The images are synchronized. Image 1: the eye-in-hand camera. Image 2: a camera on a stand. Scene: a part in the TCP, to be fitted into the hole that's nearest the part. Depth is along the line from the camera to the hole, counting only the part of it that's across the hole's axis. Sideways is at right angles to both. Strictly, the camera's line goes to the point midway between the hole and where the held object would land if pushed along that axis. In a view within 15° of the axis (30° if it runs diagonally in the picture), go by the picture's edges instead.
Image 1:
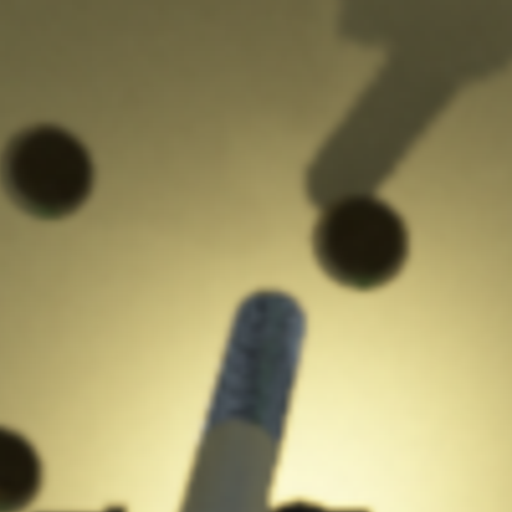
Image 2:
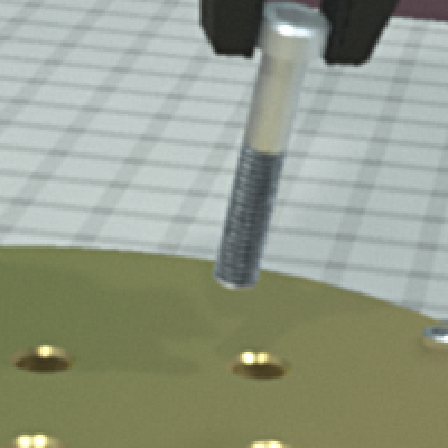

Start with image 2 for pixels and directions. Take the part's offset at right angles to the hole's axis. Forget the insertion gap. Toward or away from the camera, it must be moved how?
Away from the camera
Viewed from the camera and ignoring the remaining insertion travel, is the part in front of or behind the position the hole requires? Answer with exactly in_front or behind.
in_front
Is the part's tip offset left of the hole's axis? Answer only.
yes
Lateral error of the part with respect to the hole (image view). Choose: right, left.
Left
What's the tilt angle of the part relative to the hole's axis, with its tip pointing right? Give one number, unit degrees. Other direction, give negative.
-8
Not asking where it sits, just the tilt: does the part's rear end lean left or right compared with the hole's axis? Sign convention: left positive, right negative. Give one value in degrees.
-8
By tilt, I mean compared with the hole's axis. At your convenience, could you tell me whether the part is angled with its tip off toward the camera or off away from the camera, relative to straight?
Away
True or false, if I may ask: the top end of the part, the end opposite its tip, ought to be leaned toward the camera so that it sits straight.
False
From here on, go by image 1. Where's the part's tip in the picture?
x=270, y=320
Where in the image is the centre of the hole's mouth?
x=360, y=242
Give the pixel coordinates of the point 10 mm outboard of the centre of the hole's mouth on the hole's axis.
x=344, y=269
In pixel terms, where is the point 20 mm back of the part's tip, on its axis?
x=245, y=423
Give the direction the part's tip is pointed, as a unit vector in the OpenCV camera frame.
[0.02, -0.28, 0.96]
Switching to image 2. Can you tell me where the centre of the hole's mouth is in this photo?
x=259, y=366
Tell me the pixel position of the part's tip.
x=234, y=278
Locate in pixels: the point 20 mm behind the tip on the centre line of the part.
x=258, y=174
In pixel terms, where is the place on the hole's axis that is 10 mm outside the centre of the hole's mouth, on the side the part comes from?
x=263, y=312
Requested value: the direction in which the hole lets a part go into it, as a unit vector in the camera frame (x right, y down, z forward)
[-0.09, 0.97, 0.22]
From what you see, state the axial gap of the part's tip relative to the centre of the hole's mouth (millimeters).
17.6
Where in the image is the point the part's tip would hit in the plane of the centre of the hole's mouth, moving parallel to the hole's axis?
x=227, y=375
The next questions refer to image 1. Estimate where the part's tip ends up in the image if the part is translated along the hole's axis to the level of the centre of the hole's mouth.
x=304, y=268
